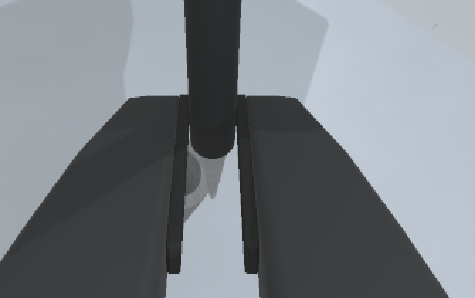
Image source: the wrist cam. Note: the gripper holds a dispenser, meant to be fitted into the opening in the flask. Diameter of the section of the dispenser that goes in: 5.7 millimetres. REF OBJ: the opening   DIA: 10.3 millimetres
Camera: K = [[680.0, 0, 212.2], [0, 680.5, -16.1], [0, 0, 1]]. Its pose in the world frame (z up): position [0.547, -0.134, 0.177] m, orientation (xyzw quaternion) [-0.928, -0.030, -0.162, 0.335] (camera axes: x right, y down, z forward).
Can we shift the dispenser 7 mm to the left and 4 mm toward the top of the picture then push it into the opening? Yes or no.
No. Tilt the dispenser's top 18.7° to the right and 3.2° toward the bottom of the picture, pivoting on its tip. Then make that move, and push it straight in.
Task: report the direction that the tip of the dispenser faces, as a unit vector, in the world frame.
[0.32, -0.07, -0.95]
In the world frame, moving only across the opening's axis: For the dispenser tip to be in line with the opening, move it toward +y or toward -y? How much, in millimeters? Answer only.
5 mm +y
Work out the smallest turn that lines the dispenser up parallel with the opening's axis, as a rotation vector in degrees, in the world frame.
[4, 19, 0]
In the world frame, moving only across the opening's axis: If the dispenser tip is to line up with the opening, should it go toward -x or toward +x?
-x
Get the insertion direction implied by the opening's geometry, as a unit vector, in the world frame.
[0.00, 0.00, -1.00]
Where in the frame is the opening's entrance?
(175,170)
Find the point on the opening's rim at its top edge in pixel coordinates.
(176,146)
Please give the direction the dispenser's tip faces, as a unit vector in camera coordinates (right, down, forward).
[0.00, 0.69, 0.73]
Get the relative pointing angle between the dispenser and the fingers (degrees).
64.2
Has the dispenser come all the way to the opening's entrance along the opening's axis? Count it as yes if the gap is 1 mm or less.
yes
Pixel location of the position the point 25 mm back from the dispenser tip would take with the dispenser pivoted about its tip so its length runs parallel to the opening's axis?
(262,136)
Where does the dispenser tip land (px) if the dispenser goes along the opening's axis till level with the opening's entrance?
(212,196)
